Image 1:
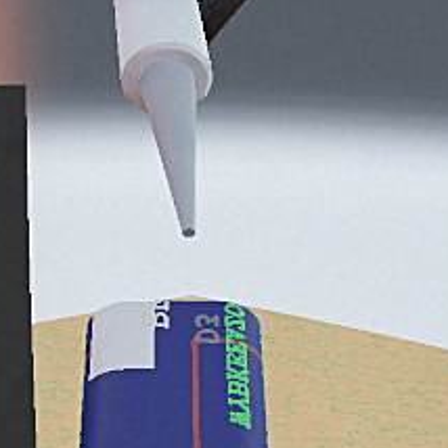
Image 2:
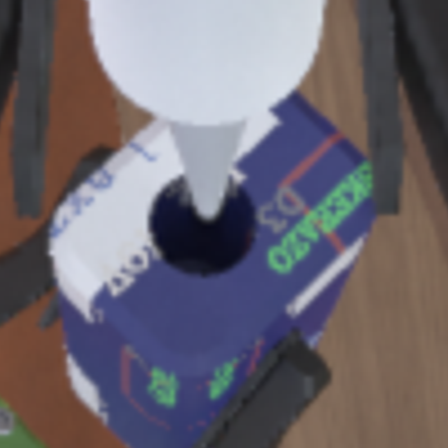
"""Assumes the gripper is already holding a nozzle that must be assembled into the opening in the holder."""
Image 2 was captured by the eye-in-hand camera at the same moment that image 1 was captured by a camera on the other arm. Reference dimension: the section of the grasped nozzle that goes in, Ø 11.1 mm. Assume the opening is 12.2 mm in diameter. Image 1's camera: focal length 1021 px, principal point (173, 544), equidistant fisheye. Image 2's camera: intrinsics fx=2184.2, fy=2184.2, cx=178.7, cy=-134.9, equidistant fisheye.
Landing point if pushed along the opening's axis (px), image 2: (199, 259)
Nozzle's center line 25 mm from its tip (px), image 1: (176, 144)
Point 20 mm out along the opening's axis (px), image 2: (209, 177)

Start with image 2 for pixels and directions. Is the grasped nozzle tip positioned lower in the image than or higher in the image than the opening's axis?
Lower

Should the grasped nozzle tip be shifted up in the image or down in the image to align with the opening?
Up

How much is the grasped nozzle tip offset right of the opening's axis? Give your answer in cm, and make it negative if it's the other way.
-0.03
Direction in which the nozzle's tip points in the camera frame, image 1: [0.08, 0.86, -0.50]
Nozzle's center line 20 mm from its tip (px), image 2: (207, 136)
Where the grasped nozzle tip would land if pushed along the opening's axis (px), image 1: (190, 342)
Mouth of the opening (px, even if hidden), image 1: (172, 355)
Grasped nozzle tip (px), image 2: (207, 206)
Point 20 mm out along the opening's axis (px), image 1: (172, 263)

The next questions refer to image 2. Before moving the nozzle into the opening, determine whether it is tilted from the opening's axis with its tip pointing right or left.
Right
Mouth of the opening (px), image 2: (202, 223)
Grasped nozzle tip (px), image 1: (189, 233)
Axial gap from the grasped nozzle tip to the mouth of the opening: 2.42 cm

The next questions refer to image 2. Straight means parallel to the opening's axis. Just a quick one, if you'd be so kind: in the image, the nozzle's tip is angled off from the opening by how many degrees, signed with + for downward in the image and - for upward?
+5°

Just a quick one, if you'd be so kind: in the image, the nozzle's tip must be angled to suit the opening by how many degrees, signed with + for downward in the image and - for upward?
-5°
